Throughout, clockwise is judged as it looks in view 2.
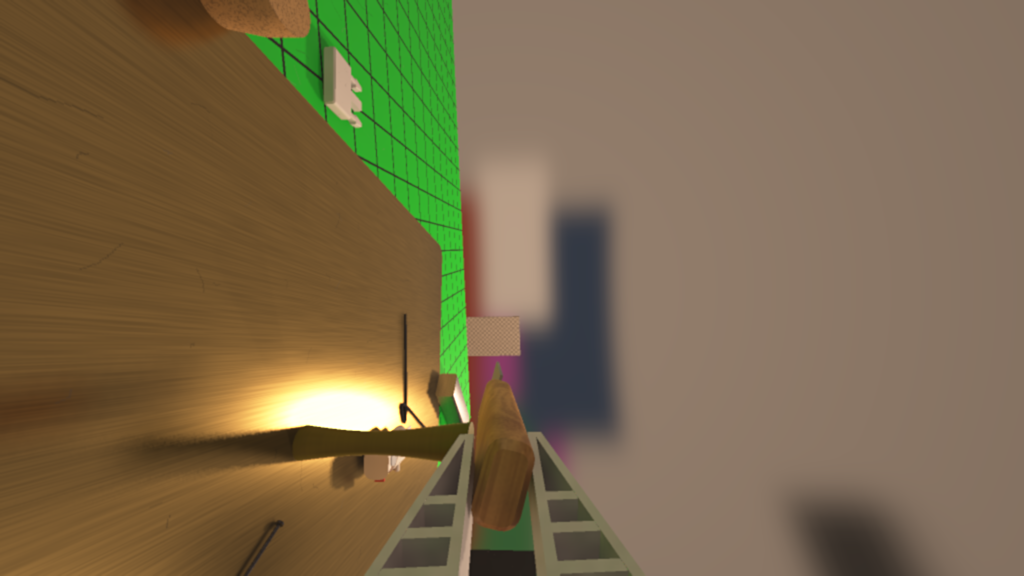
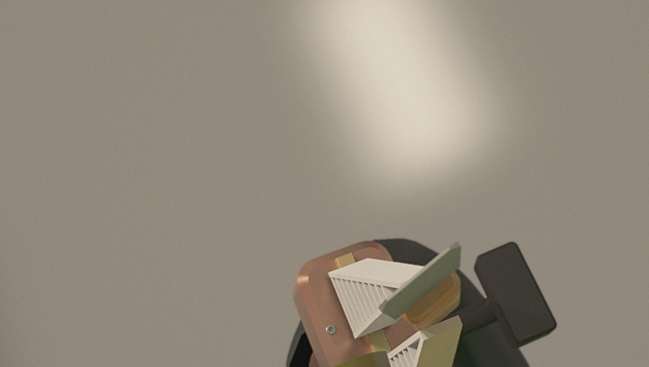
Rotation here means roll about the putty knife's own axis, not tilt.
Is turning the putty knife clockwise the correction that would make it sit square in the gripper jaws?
yes
